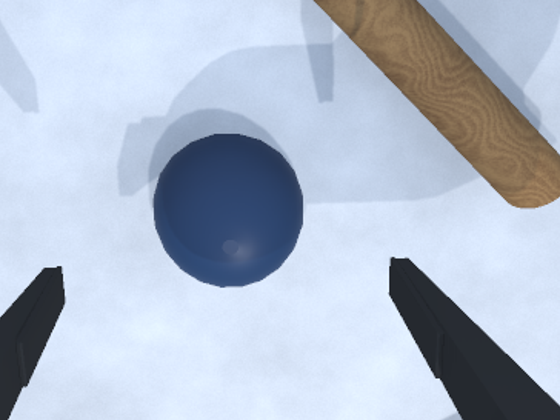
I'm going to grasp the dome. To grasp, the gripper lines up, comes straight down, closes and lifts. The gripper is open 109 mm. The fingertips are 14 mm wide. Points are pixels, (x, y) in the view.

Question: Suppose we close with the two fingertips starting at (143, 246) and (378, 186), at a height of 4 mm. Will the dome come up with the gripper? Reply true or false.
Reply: true
